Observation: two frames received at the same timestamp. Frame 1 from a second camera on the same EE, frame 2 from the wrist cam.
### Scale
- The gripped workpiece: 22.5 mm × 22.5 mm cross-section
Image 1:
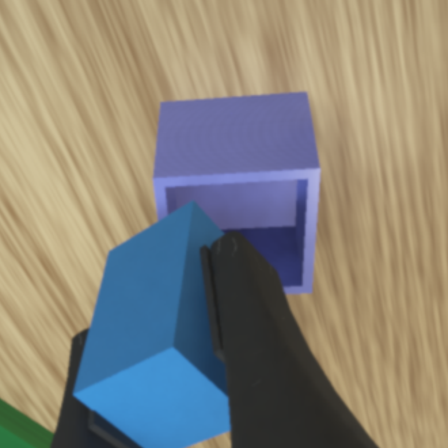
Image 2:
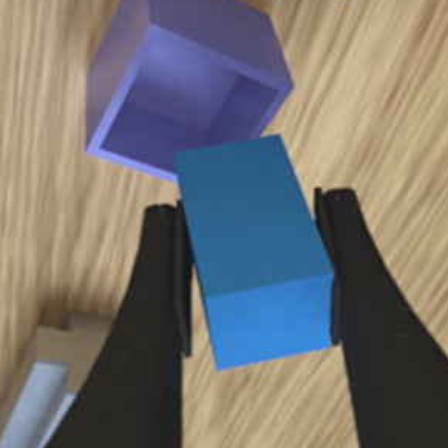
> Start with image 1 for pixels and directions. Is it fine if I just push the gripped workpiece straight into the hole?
No. Swing the gripped workpiece's rear end 4° to the right, pivoting on its tip. Roll it 34° clockwise, as seen from its rear end. Move the gripped workpiece 11.3 mm to the right and 3.5 mm away from the viewer. Then push it straight in.
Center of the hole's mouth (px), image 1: [237, 239]
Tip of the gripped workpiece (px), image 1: [183, 261]
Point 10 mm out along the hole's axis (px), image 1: [238, 268]
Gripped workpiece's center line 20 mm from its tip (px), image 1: [174, 330]
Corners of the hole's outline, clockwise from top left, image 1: [164, 186], [308, 178], [302, 286], [176, 291]
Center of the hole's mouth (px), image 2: [188, 120]
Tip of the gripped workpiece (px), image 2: [230, 183]
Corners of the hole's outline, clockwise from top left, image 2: [155, 37], [280, 90], [215, 188], [98, 148]
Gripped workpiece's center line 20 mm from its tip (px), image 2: [249, 249]
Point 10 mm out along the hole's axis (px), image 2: [192, 148]
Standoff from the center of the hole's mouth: 11.7 mm
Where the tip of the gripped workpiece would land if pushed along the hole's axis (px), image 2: [223, 150]
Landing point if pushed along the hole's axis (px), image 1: [185, 227]
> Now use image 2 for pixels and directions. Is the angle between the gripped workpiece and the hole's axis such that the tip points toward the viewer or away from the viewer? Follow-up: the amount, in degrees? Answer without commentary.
Toward, 2°
